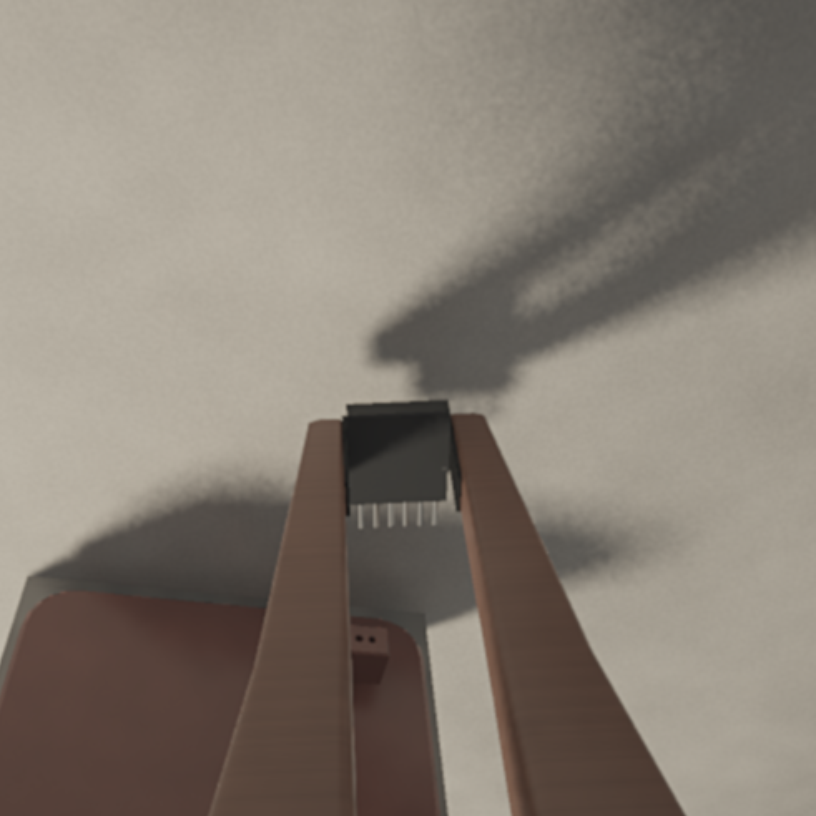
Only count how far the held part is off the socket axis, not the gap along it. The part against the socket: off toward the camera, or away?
away

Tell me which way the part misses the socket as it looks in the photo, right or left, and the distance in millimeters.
Right, 4.5 millimeters

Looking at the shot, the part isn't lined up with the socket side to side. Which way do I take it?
Left

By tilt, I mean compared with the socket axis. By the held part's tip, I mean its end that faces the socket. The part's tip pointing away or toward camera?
away

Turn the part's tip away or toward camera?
toward

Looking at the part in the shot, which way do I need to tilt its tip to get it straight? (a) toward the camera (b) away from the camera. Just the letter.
a

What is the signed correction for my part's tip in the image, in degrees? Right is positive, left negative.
-12°

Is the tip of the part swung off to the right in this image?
Yes.
